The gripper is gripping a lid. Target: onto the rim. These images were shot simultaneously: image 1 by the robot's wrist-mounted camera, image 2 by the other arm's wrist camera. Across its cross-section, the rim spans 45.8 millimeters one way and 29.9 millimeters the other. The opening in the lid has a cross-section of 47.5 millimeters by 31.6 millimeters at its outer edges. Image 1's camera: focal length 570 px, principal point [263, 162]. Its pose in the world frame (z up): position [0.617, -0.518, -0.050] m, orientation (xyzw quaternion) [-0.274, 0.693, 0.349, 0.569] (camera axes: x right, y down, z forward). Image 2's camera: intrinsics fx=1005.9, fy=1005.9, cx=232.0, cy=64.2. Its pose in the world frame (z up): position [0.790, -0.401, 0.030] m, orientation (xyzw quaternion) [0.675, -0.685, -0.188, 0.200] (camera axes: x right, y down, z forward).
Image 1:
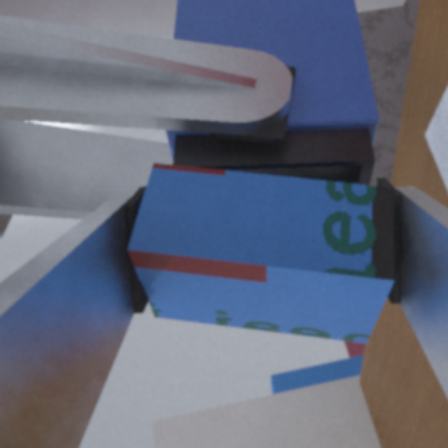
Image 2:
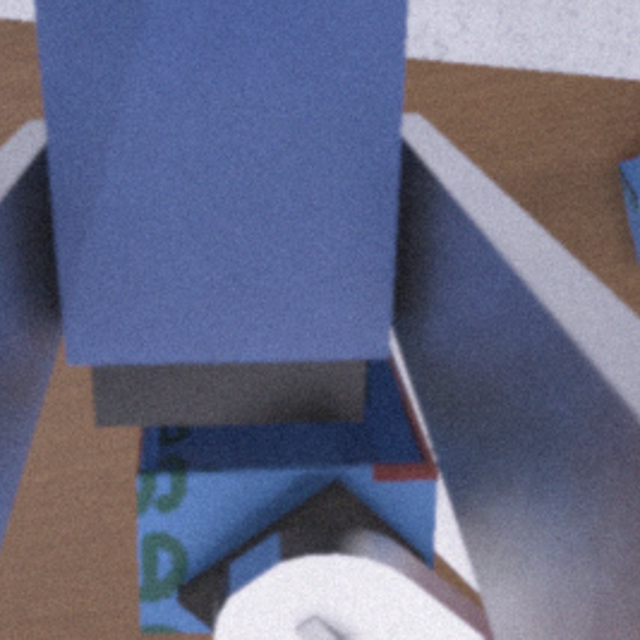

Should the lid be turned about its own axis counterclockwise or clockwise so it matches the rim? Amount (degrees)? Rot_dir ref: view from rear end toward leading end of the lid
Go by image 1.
1 degree counterclockwise

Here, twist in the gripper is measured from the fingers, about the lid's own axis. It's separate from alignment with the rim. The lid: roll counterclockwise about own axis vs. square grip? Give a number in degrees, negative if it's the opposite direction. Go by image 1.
-1

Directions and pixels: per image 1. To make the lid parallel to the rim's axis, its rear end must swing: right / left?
right

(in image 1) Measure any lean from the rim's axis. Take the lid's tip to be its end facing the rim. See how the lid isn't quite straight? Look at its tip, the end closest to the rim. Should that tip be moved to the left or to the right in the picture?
Left

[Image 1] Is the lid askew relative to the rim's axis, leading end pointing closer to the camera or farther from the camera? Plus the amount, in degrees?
1 degree closer

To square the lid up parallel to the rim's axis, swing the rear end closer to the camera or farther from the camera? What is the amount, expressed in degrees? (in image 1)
1 degree closer

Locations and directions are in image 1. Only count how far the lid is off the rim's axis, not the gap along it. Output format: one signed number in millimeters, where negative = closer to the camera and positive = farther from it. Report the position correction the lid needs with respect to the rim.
5.8

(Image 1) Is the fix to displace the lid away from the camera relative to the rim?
Yes

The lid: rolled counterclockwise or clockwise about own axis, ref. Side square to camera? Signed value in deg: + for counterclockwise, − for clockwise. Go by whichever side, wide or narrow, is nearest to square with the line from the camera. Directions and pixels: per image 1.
3
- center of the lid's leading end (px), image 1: [270, 216]
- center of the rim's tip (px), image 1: [274, 200]
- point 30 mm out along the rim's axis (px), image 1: [280, 317]
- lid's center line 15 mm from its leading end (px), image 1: [262, 276]
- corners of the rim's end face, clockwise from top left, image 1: [172, 167], [375, 160], [360, 228], [188, 234]
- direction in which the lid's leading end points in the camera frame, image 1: [0.13, -0.80, 0.59]
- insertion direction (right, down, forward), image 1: [-0.03, -0.79, 0.61]
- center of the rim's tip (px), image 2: [227, 303]
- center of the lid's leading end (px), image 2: [271, 358]
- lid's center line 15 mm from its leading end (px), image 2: [270, 457]
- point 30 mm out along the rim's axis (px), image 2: [230, 478]
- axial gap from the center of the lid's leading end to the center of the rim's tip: 8.2 mm
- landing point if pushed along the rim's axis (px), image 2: [271, 307]
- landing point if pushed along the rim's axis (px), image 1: [269, 187]
